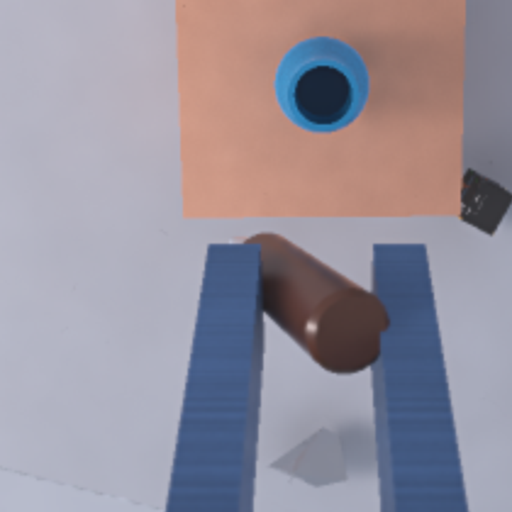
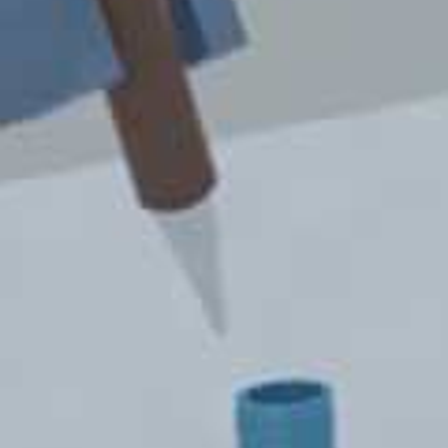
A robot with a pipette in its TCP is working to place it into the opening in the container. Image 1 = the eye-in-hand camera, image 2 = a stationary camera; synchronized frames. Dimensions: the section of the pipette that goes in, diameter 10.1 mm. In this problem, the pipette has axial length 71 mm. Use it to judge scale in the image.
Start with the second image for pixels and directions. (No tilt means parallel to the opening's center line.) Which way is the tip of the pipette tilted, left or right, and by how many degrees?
Right, 12 degrees
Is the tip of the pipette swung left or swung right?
It's swung right.
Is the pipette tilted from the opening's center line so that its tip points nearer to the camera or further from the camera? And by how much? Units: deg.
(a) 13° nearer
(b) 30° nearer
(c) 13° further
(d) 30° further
c
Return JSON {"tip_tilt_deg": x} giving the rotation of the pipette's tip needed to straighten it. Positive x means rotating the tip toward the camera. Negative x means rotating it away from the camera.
{"tip_tilt_deg": 13}
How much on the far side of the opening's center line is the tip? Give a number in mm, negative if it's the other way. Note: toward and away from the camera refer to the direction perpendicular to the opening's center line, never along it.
34
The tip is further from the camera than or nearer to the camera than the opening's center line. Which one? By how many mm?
34 mm further
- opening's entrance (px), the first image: (323, 95)
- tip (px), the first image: (233, 241)
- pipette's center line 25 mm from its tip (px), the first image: (265, 265)
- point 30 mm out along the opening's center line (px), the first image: (324, 104)
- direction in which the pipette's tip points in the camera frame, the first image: [-0.31, -0.19, 0.93]
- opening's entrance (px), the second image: (284, 393)
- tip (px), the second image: (222, 332)
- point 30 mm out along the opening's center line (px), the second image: (273, 190)
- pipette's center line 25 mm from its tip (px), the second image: (178, 191)
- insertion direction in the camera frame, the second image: [0.04, 0.99, 0.09]
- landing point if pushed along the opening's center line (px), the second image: (222, 335)
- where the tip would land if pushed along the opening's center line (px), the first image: (234, 240)
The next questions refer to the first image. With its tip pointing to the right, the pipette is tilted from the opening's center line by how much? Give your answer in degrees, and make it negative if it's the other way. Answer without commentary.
-18
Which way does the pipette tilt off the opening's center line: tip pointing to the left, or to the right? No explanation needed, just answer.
left
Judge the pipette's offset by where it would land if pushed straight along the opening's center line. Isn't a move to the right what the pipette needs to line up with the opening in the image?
Yes
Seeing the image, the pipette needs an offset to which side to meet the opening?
The right
